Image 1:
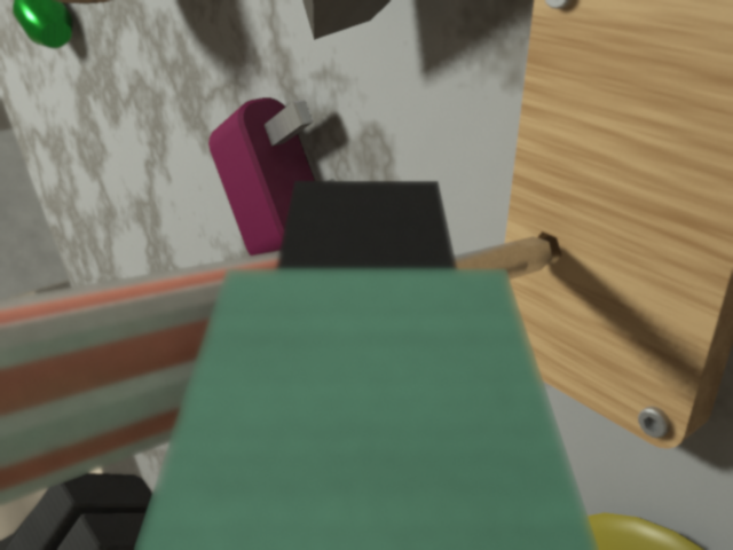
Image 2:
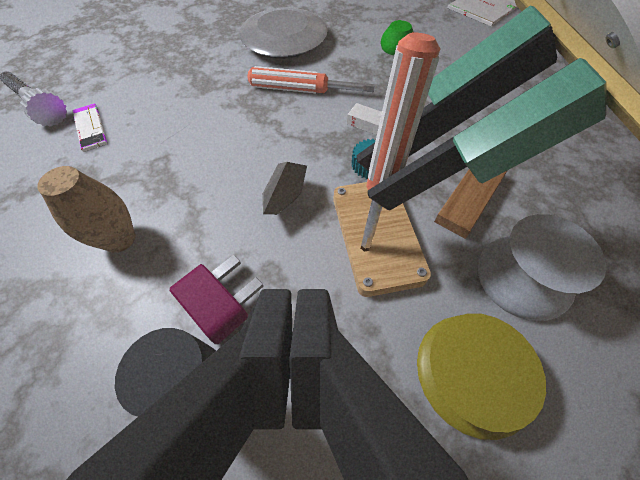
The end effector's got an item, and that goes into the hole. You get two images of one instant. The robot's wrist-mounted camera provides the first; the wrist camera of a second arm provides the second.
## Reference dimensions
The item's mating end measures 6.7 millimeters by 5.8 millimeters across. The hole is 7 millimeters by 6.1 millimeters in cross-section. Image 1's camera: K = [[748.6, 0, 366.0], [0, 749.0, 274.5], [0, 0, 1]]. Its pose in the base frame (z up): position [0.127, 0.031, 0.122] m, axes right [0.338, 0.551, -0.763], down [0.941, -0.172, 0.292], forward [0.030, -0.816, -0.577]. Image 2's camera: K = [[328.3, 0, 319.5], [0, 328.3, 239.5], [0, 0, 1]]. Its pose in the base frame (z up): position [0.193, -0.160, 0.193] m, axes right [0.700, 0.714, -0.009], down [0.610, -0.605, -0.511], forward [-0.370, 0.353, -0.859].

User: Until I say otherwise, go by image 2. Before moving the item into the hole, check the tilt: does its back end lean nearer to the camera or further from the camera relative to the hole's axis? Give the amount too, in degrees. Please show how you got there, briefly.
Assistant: If it were straight, the item would be seen about 31° from end-on
It's seen about 45° from end-on
Its back end leans 45 - 31 = 14° further from the camera, so its tip points nearer to the camera
Answer: further, 14°
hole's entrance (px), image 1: (547, 248)
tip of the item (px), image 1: (538, 252)
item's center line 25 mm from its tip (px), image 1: (466, 272)
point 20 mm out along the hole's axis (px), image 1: (477, 279)
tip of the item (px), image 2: (366, 245)
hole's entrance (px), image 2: (365, 247)
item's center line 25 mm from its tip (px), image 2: (373, 215)
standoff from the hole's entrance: 2.8 mm
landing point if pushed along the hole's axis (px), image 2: (365, 247)
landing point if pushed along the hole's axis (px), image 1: (547, 248)
